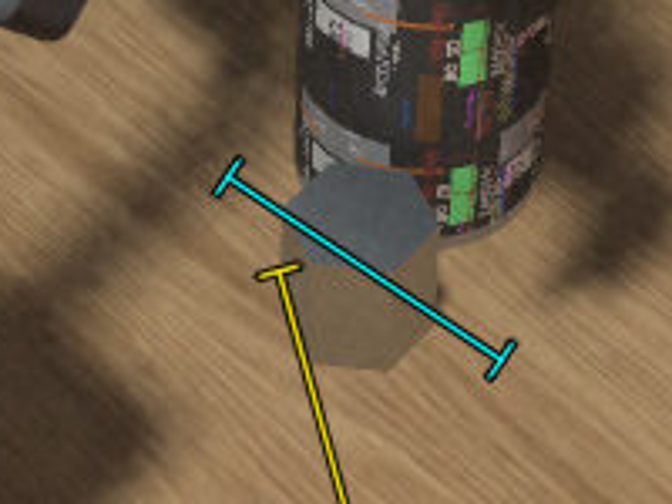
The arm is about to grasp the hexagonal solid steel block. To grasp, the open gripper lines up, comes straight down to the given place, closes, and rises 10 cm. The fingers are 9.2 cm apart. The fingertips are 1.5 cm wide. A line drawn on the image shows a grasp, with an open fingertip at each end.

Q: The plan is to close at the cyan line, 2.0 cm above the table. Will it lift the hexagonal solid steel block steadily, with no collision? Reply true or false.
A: true
